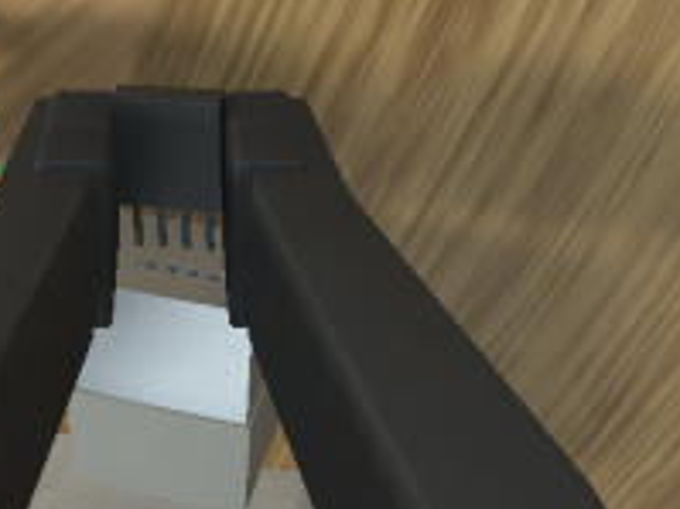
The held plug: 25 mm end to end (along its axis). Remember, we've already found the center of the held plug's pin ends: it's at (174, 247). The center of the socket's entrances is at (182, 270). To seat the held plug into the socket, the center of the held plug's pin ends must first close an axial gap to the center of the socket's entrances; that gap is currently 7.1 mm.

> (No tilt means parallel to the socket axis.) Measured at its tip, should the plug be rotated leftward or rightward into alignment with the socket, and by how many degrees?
Leftward, 2.8°

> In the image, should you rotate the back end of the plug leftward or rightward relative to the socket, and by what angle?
Rightward, 2.8°

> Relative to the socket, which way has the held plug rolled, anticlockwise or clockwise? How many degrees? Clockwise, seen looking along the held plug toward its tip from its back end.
5.8 degrees anticlockwise

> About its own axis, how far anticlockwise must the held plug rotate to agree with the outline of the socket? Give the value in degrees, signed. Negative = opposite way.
-5.8

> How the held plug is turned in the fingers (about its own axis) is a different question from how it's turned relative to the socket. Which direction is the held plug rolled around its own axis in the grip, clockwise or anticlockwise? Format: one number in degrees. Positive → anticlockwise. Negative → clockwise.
-12.2

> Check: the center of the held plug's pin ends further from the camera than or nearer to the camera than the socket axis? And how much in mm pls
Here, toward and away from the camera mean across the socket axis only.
4 mm nearer

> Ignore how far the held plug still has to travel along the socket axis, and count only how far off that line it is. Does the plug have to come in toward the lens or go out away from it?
out
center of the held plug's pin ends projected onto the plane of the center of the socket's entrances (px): (174, 286)
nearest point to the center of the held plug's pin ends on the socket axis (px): (182, 231)
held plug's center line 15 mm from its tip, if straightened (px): (175, 156)
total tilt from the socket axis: 3.0 degrees
